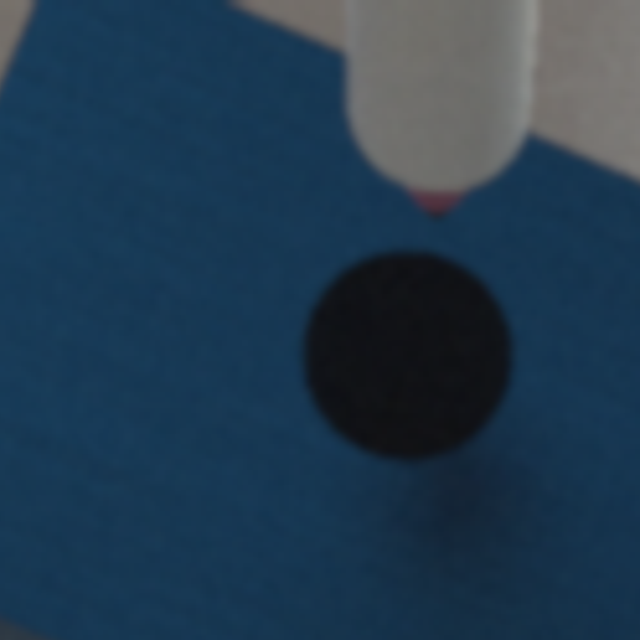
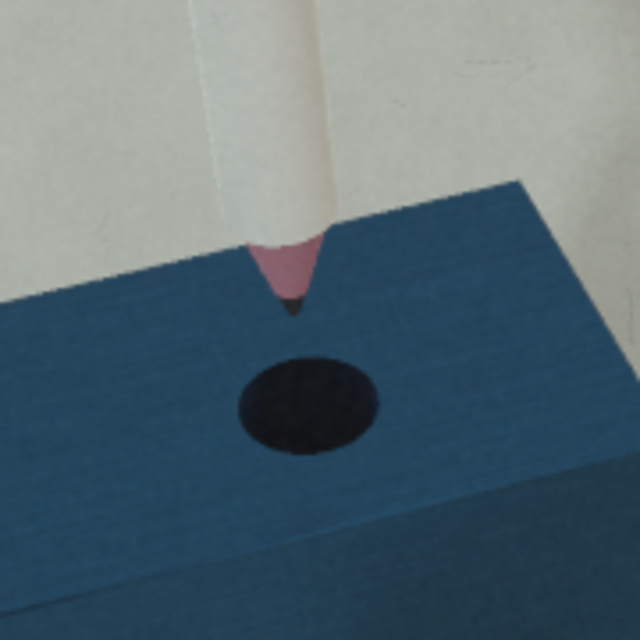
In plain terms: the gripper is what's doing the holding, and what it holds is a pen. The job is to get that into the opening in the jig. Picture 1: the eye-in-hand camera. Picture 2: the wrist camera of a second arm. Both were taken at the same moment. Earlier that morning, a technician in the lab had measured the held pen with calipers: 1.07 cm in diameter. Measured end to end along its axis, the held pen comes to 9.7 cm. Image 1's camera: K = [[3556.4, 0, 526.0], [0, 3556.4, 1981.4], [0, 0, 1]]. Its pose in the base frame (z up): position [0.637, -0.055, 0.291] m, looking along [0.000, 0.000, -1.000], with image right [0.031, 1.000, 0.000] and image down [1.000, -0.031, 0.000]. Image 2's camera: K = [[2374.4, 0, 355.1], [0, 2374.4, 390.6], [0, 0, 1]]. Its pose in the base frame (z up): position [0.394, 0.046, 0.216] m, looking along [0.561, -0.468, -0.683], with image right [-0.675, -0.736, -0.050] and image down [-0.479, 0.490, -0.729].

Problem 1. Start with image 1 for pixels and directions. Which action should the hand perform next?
Tilt the pen's top 2.1° left, pivoting on its lower end. Move the pen 2.4 mm left and 2.0 mm towards the camera. Then guide it straight in.

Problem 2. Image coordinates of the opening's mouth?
[407, 355]

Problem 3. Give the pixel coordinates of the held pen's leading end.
[436, 210]

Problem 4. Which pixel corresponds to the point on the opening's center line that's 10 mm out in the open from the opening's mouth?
[402, 283]

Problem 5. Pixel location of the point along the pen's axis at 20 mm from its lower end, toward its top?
[440, 35]

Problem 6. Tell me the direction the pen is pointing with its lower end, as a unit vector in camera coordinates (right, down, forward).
[-0.04, 0.00, 1.00]

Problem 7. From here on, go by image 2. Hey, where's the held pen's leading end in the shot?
[294, 312]

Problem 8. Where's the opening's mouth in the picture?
[308, 404]

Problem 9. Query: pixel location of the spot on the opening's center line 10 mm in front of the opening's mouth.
[302, 329]

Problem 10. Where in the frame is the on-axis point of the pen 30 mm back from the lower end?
[260, 54]

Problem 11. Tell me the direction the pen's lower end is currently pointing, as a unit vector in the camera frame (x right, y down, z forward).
[0.08, 0.71, 0.70]

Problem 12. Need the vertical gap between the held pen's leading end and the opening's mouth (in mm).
15.0 mm

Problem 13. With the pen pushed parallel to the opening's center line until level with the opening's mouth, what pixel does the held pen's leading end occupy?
[304, 426]

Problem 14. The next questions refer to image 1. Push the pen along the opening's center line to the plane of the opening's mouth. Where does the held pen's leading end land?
[442, 323]
